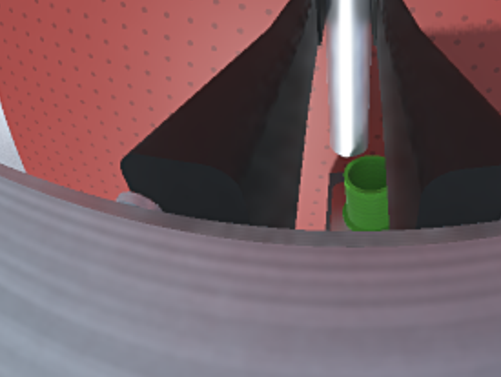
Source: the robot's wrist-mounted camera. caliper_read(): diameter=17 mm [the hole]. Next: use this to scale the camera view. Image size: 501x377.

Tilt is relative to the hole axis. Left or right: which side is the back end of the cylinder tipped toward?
Right

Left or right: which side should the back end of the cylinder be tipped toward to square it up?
Left

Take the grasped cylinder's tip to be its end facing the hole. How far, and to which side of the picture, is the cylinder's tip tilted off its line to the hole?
3° to the left

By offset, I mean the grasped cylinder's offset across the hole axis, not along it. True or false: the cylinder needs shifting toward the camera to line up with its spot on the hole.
True

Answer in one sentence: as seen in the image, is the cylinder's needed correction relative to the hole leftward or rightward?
Its needed correction is rightward.
